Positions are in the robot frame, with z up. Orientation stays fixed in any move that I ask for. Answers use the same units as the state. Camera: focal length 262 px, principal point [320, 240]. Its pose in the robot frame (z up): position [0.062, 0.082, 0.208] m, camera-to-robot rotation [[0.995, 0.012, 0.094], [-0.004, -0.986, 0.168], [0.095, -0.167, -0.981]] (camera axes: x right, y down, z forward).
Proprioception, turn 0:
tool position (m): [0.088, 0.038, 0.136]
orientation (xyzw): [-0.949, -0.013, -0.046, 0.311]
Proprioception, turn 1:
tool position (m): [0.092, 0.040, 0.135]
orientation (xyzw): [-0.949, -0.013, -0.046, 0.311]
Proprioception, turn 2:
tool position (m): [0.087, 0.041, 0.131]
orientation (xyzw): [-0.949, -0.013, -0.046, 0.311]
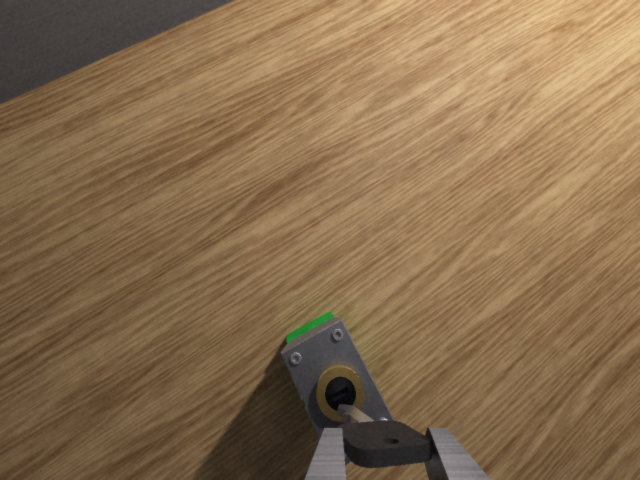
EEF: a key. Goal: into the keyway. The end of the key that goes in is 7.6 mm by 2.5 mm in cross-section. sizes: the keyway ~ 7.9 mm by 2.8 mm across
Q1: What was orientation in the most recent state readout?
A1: [-0.949, -0.013, -0.046, 0.311]
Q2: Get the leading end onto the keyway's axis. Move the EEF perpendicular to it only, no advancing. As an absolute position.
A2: [0.088, 0.044, 0.131]
